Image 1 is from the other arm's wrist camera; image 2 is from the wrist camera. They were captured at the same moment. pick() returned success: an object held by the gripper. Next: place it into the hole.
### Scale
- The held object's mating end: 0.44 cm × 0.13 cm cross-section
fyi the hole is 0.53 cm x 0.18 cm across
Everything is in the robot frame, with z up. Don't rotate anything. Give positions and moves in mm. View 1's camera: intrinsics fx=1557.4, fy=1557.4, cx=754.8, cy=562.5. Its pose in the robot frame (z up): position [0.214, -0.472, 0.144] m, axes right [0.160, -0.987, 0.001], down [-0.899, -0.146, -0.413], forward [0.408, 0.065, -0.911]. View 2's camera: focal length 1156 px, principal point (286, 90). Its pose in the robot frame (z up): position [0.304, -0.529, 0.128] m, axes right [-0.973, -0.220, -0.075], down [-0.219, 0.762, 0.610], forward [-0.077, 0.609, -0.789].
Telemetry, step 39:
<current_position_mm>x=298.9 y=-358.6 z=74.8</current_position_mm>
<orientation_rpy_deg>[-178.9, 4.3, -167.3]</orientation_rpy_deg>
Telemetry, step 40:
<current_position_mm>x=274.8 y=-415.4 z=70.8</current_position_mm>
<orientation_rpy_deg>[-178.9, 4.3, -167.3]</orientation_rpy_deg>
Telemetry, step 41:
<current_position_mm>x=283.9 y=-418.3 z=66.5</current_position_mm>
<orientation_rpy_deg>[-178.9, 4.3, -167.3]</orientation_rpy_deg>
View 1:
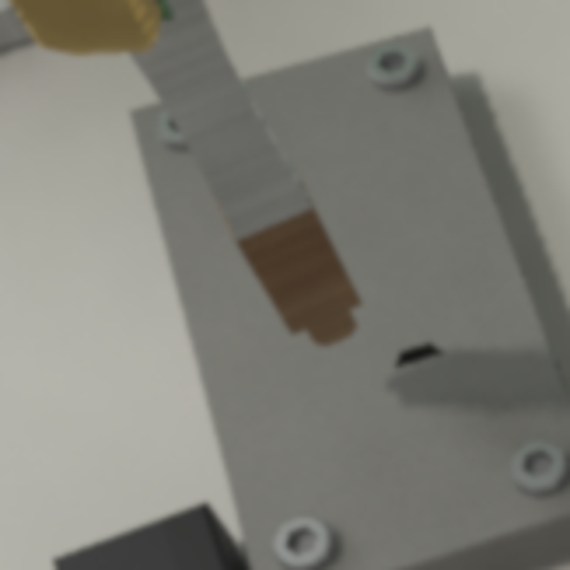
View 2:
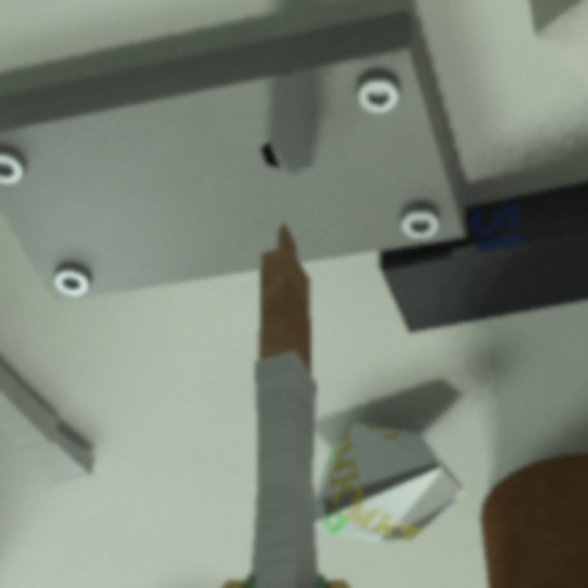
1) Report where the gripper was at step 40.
x=274.8 y=-415.4 z=70.8
